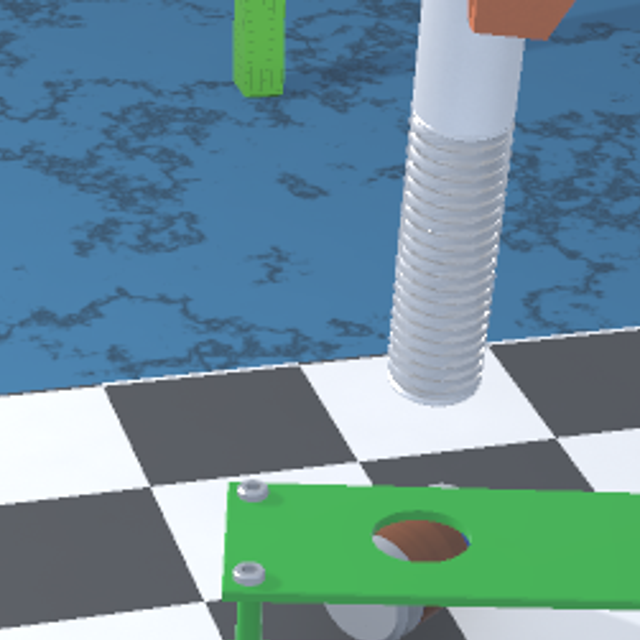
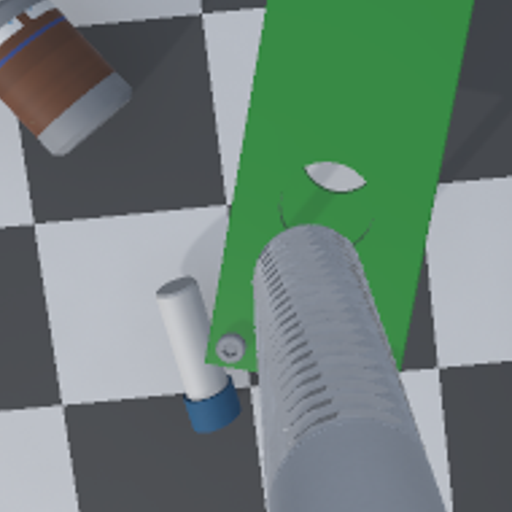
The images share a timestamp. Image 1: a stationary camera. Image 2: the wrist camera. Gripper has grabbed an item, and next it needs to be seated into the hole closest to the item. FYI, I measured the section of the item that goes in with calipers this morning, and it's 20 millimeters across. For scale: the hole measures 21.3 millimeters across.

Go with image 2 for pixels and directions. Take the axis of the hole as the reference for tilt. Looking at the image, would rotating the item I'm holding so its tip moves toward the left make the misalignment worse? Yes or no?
Yes
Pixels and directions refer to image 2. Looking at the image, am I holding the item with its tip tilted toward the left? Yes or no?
Yes
